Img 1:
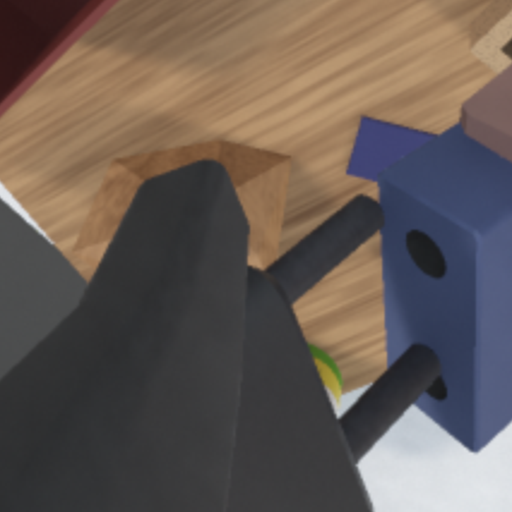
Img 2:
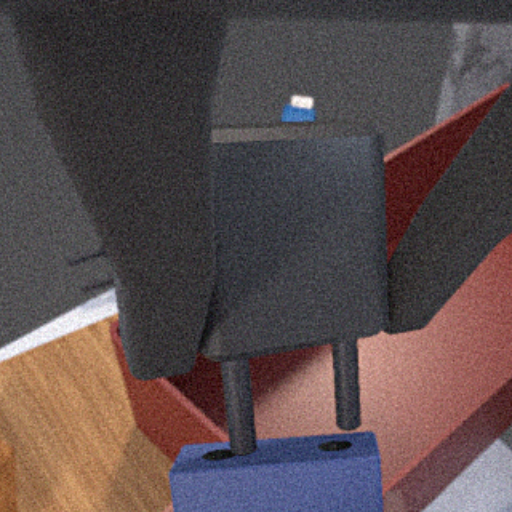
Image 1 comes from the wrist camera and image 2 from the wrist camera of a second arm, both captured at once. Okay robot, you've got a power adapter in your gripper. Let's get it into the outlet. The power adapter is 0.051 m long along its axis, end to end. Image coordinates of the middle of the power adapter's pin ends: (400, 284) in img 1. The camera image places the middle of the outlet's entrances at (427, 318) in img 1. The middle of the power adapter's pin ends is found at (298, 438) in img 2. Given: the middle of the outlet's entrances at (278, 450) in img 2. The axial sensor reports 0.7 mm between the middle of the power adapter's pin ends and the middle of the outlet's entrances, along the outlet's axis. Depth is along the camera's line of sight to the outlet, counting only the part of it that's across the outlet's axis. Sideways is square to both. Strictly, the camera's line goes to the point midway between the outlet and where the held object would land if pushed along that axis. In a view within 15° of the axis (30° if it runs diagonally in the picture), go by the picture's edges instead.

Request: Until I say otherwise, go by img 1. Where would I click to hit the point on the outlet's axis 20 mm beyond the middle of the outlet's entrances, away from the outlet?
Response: (288, 426)
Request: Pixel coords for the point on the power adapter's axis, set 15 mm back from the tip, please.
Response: (310, 368)
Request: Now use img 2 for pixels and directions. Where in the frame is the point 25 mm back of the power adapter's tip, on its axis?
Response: (287, 296)
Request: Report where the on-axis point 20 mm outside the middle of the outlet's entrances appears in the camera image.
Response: (267, 332)
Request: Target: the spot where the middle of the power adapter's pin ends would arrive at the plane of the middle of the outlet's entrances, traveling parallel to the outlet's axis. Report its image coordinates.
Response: (298, 442)
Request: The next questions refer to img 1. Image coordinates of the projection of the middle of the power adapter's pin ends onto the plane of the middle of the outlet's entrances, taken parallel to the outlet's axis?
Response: (404, 281)
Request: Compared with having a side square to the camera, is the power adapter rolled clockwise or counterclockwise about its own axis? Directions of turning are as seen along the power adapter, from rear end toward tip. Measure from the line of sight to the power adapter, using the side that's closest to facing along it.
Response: Clockwise
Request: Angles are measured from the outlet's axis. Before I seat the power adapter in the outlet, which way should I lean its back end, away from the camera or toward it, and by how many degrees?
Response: Away from the camera, by 5 degrees.
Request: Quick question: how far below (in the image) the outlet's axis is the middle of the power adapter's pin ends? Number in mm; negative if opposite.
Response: -4.5
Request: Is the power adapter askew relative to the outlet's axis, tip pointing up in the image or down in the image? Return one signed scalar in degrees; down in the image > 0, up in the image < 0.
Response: -5
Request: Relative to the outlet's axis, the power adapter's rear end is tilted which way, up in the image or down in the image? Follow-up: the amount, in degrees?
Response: 5° down
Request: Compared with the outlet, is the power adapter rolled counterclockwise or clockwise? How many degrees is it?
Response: 22° counterclockwise
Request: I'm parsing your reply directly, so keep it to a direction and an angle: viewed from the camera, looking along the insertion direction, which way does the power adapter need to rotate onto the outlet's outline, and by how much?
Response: clockwise 22°
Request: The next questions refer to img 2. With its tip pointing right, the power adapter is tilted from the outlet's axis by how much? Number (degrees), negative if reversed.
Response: 0
